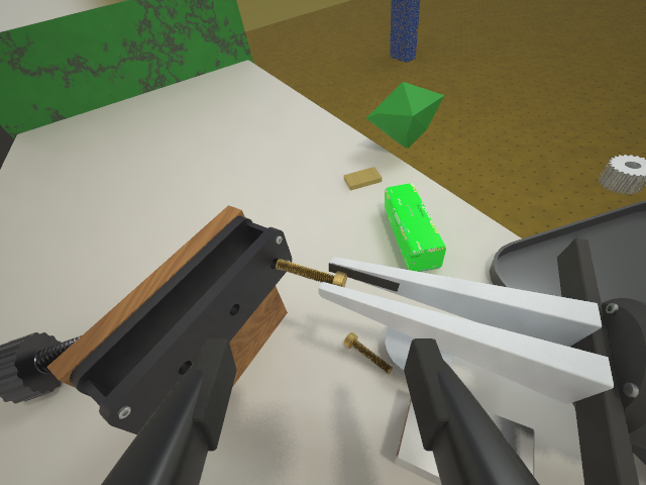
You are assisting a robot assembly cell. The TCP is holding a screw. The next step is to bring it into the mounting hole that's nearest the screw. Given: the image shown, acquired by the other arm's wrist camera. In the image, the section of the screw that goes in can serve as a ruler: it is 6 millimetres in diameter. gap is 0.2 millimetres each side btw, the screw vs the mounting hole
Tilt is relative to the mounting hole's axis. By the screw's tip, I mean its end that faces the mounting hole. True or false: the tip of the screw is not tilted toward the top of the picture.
True
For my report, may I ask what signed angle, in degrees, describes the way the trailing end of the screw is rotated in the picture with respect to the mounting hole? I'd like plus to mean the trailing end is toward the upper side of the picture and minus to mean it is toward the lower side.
+5.8°
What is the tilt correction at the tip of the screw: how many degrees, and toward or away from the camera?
11.9° away from the camera
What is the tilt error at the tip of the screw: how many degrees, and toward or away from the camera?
11.9° toward the camera
